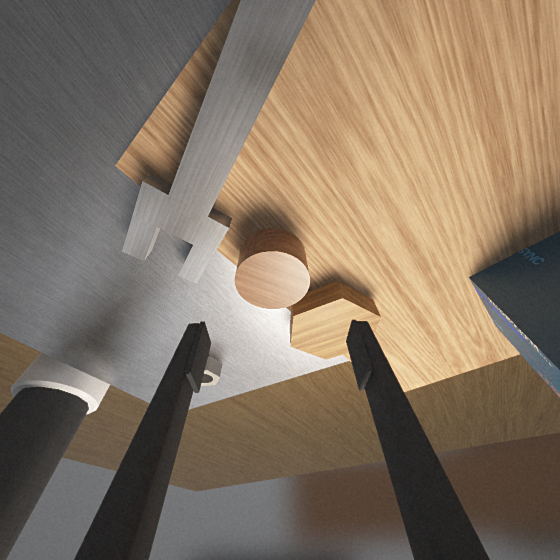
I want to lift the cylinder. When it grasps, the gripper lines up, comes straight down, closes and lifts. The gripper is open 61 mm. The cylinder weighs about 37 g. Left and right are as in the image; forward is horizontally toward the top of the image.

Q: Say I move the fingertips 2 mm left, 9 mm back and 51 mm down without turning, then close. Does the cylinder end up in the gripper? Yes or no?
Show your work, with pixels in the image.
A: Open fingertips: (226, 275) and (323, 274)
Their height above the table: 36 mm
Way in: clear.
Between the pads: nothing. They close 6 mm short of it.
Answer: No

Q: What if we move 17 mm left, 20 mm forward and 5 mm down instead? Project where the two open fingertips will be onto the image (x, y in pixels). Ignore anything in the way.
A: (158, 290) and (311, 288)

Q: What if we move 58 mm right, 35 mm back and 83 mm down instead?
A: (312, 275) and (388, 274)

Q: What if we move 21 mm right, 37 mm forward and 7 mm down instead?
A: (252, 251) and (420, 250)

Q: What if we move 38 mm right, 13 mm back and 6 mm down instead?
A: (293, 338) and (416, 337)

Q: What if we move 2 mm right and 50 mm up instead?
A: (176, 478) and (397, 474)

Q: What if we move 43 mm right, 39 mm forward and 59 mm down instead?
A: (301, 192) and (418, 191)

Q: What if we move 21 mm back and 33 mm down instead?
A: (227, 309) and (329, 307)

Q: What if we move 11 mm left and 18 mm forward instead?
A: (170, 303) and (327, 301)
